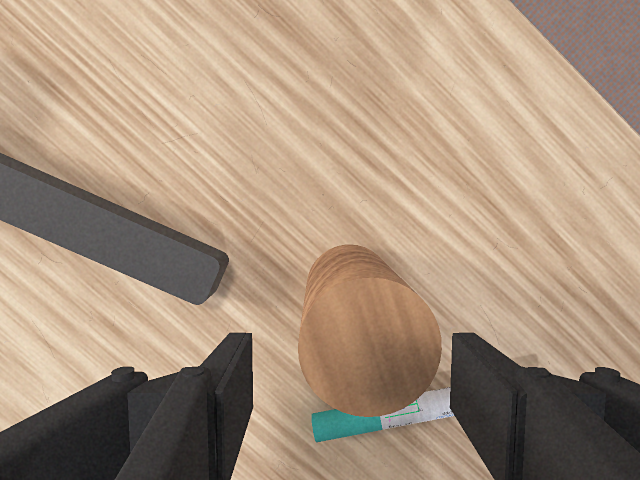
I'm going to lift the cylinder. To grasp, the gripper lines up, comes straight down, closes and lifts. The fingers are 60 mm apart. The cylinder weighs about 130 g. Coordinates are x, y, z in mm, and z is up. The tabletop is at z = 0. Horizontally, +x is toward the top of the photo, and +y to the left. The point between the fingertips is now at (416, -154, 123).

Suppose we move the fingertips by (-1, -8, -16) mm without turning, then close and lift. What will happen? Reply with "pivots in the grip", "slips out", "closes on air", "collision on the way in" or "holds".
closes on air

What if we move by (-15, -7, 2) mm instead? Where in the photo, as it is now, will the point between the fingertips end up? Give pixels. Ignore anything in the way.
(376, 421)

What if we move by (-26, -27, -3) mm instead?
(434, 444)

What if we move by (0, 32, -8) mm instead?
(251, 360)
